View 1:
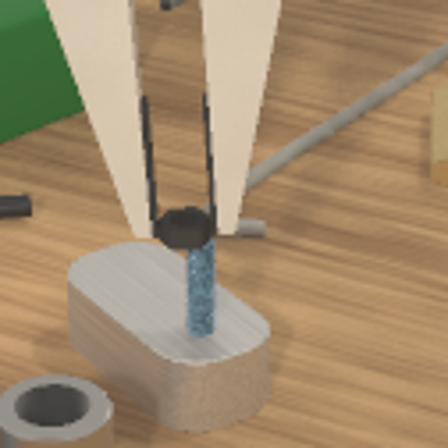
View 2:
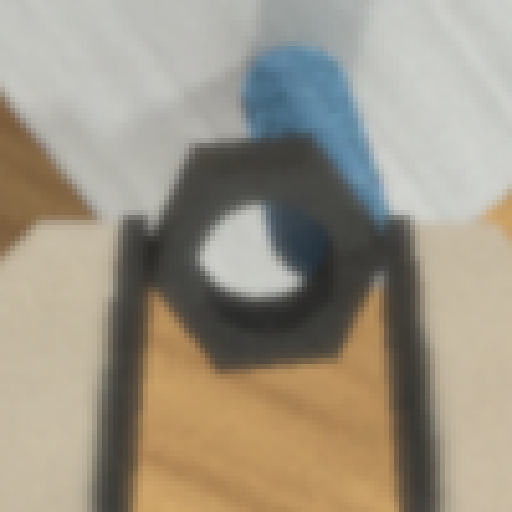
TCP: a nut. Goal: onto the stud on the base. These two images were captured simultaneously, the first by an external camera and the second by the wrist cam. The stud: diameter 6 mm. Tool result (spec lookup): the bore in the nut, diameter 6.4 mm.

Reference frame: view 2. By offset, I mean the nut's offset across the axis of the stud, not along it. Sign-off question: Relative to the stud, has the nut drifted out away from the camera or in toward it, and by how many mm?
In toward the camera, 0.8 mm

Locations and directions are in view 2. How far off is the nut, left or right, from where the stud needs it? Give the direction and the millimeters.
3.2 mm left

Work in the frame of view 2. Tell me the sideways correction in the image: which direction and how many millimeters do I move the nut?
Right, 3.2 mm
